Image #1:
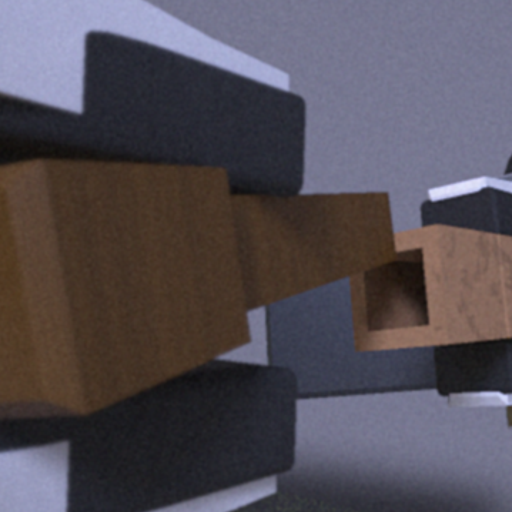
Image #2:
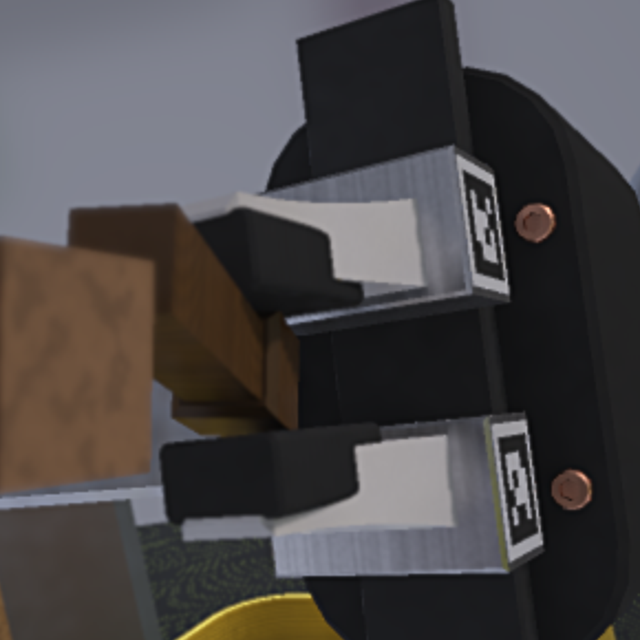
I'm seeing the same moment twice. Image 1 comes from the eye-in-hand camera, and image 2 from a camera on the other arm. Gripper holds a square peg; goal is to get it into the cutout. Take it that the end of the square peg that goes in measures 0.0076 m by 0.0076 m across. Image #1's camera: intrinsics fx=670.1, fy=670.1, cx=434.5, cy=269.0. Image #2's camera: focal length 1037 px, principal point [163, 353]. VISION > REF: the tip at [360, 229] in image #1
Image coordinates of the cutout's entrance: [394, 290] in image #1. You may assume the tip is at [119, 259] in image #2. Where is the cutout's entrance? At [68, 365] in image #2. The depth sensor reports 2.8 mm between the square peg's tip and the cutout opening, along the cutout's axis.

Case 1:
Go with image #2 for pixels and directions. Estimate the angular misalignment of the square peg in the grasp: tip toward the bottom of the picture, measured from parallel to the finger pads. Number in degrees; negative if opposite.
-9

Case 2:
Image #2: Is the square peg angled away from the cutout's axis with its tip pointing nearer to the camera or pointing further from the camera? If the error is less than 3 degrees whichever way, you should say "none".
nearer

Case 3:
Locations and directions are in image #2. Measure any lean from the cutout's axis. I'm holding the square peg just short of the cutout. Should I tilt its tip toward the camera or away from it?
Away from the camera.

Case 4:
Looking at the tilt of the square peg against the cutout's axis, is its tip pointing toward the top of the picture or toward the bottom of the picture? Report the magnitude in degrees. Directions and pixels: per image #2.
up, 13 degrees

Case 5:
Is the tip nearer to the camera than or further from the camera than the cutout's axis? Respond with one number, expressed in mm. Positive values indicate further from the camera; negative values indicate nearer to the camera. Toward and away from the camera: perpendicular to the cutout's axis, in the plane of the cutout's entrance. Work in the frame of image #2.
-1.3

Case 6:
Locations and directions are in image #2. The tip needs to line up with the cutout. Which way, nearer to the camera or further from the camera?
further

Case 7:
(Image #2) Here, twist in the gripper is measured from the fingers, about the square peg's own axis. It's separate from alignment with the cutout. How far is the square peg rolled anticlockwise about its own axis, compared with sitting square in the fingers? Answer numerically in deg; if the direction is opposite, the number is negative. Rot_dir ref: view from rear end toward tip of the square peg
7

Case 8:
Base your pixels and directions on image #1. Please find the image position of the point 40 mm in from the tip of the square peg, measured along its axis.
[105, 274]

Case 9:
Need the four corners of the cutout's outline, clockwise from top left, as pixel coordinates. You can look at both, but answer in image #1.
[362, 258], [422, 247], [429, 325], [368, 331]

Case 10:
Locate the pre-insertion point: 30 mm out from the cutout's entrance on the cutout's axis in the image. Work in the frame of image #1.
[159, 287]

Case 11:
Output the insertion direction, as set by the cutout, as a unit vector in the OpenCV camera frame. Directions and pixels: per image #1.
[0.55, 0.03, 0.84]

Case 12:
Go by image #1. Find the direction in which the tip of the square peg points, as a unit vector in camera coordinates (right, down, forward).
[0.25, -0.12, 0.96]

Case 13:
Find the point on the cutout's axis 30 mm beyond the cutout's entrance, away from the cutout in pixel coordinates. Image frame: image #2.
[276, 369]

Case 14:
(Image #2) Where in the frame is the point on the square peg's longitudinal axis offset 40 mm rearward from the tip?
[235, 374]

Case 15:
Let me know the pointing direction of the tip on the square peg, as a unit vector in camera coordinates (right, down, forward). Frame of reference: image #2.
[-0.26, -0.21, -0.94]

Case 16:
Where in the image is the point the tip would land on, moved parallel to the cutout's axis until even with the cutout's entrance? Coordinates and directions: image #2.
[94, 255]

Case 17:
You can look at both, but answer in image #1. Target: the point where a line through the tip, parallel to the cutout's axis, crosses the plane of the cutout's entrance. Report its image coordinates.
[376, 231]

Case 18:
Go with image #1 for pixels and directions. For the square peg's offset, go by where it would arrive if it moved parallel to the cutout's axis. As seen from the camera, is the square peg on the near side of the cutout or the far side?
far

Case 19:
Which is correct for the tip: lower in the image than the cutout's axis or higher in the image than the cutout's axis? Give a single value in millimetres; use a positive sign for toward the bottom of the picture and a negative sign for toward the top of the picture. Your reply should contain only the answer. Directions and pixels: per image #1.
-6.6

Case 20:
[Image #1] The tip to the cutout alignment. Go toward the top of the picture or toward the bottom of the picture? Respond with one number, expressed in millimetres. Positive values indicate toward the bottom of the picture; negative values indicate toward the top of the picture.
6.6
